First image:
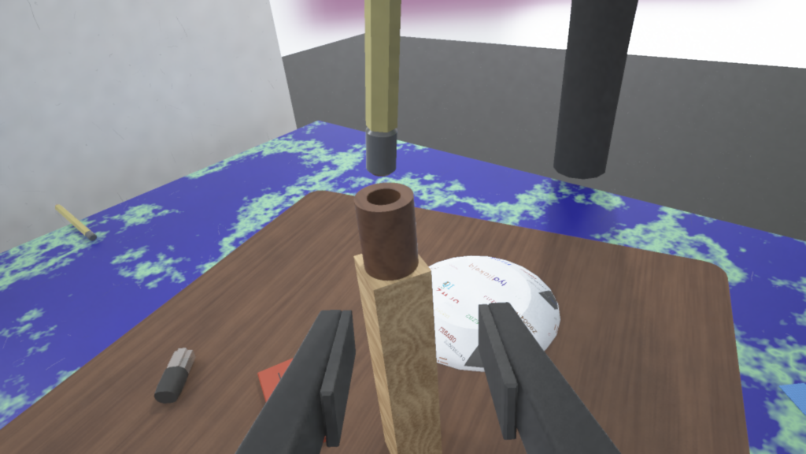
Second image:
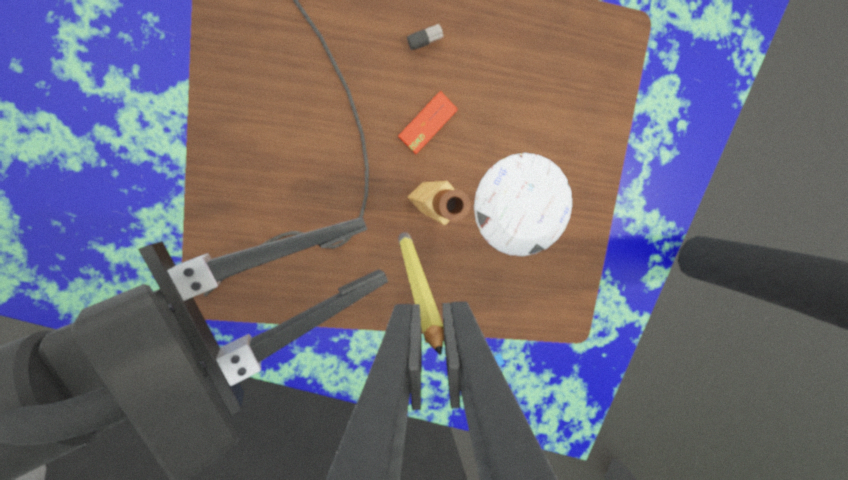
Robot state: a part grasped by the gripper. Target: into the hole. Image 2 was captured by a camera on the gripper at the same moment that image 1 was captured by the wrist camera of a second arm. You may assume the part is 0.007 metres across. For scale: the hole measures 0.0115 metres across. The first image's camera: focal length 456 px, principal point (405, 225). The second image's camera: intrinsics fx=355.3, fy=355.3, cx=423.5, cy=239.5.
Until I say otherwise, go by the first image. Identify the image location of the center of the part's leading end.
(381, 171)
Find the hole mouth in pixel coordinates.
(383, 196)
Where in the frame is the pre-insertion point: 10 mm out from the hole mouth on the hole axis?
(380, 169)
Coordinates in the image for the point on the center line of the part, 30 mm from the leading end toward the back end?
(382, 36)
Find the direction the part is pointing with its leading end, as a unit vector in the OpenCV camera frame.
[-0.04, 0.81, 0.58]
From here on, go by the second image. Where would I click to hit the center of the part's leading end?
(404, 237)
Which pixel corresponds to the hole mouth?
(455, 205)
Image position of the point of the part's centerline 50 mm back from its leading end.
(414, 269)
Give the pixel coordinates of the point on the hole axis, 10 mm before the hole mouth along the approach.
(458, 206)
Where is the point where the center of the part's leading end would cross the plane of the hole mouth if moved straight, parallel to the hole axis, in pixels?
(400, 231)
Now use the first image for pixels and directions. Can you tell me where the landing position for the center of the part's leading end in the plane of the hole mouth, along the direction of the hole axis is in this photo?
(392, 265)
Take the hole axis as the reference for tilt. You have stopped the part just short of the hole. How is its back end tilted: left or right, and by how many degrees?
Right, 6.3°
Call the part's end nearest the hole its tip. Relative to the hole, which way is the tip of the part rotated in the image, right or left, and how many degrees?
Left, 6.3 degrees
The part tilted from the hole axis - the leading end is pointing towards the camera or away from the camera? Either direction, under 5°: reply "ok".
ok
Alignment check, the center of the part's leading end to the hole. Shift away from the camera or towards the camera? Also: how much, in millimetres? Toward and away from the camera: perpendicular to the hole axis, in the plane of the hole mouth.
away, 39.0 mm
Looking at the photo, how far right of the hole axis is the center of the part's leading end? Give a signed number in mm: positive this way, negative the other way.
0.1
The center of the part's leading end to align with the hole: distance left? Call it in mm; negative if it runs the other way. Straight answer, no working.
0.1
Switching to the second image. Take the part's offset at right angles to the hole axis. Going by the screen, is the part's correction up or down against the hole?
The correction is up on the screen.
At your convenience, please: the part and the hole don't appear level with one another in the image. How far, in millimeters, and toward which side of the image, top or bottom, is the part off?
Toward the bottom, 16.3 mm
